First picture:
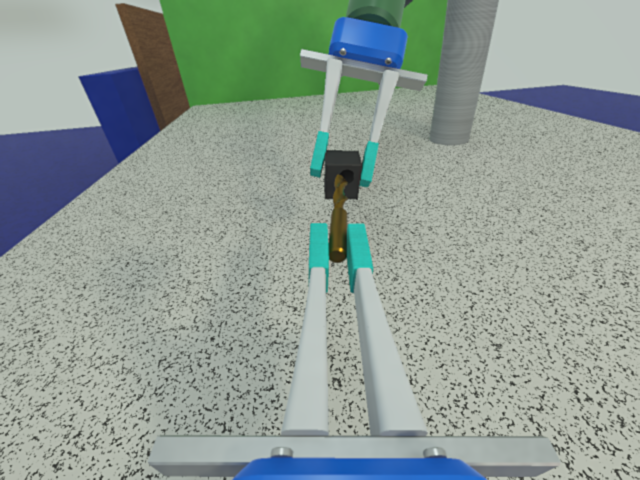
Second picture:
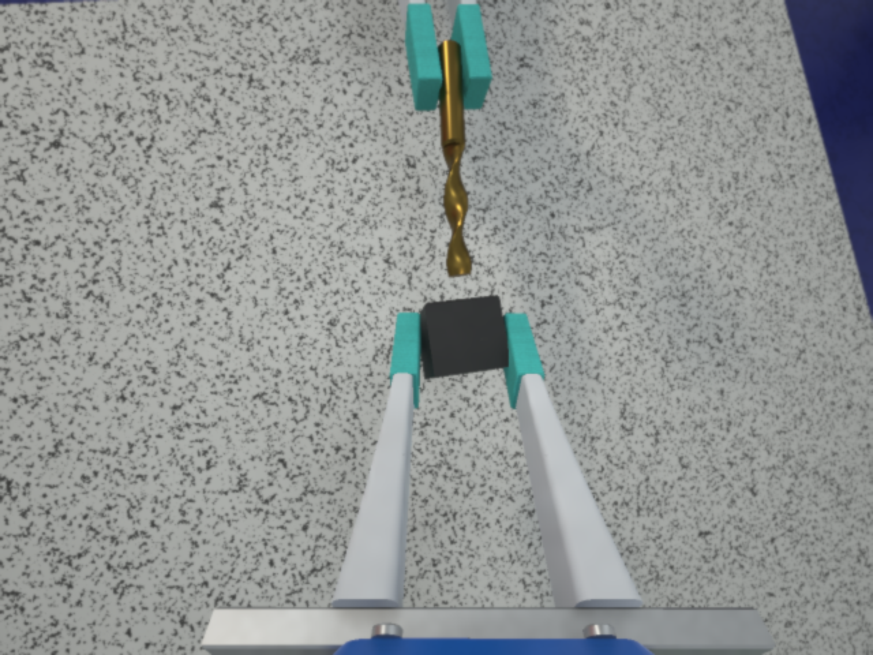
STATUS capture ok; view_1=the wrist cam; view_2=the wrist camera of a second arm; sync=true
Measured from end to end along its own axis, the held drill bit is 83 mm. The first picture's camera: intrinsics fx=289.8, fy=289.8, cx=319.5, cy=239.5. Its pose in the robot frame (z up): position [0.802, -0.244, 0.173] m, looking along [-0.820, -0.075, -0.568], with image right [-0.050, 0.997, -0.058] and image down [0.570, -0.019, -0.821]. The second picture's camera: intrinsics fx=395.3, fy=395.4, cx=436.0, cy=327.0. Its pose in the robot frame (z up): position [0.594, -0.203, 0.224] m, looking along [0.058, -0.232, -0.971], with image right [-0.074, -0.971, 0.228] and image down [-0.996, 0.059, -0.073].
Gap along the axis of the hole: 9.3 mm
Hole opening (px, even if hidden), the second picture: (449, 305)
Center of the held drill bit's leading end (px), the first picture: (341, 179)
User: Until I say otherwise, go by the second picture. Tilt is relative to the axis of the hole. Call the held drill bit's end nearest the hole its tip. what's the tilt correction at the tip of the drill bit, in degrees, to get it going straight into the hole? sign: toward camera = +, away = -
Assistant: +3.3°
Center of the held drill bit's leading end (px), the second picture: (459, 275)
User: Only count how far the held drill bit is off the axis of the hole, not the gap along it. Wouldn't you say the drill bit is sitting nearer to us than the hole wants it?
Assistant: Yes
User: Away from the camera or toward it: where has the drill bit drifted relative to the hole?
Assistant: Toward it
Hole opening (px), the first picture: (346, 176)
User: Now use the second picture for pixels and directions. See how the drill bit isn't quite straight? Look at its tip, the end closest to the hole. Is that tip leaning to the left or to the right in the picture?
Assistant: Left
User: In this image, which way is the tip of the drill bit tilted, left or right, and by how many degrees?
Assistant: Left, 5.9 degrees
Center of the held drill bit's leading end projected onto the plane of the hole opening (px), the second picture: (463, 301)
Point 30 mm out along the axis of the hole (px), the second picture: (437, 222)
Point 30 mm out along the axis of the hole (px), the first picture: (350, 199)
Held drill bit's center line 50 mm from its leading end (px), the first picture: (339, 218)
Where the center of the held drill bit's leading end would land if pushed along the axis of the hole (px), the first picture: (340, 173)
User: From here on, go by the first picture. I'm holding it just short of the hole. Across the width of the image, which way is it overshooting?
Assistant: To the left.
